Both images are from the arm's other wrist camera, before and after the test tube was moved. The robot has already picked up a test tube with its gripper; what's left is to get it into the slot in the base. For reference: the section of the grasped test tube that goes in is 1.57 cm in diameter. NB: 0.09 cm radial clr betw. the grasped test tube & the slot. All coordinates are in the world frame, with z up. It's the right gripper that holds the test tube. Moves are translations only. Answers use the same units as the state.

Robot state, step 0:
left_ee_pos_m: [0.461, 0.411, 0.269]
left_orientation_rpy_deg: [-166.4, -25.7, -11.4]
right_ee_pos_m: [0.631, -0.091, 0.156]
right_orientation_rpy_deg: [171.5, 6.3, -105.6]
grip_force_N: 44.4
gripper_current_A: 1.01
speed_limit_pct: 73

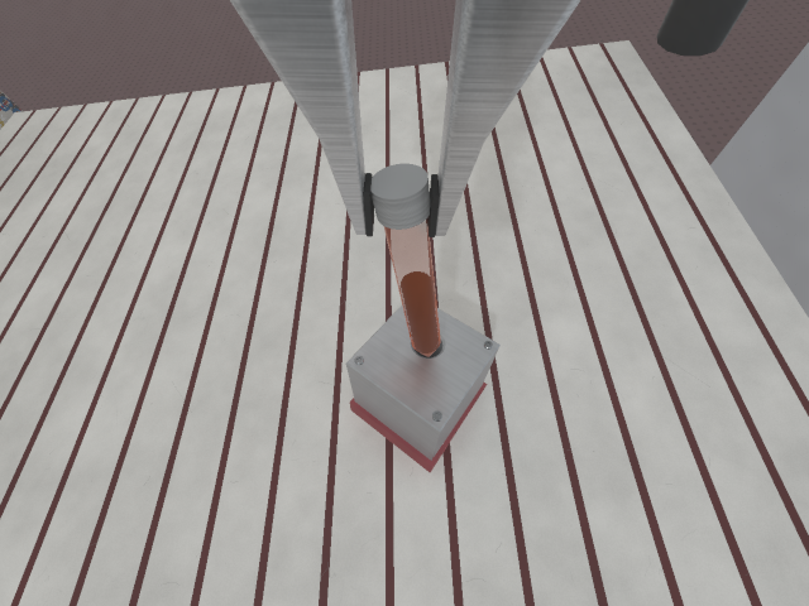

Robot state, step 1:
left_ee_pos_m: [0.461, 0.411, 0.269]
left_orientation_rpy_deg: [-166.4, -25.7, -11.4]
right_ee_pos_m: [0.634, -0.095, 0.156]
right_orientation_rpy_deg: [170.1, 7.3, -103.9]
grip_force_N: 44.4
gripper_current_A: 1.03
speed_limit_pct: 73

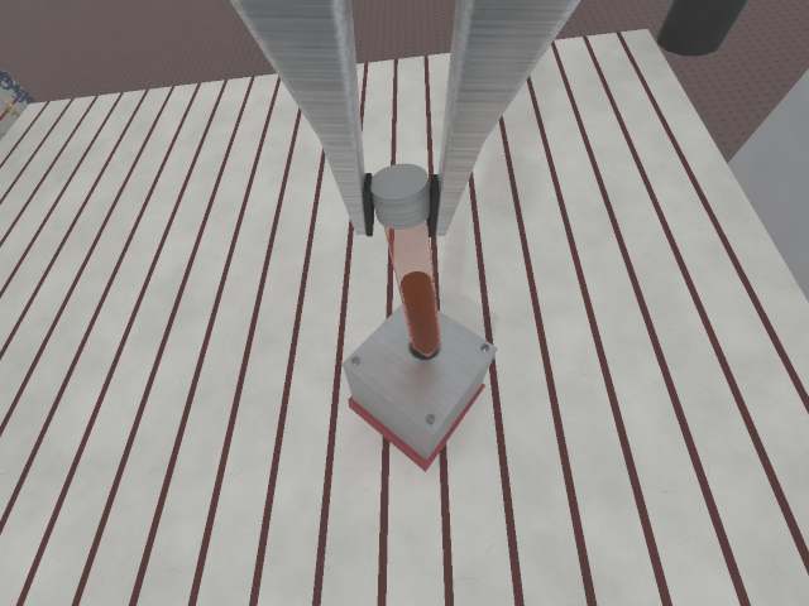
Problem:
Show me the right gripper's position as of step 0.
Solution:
[0.631, -0.091, 0.156]

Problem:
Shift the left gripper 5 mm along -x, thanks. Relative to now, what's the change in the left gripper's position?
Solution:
[-0.005, 0.000, 0.000]
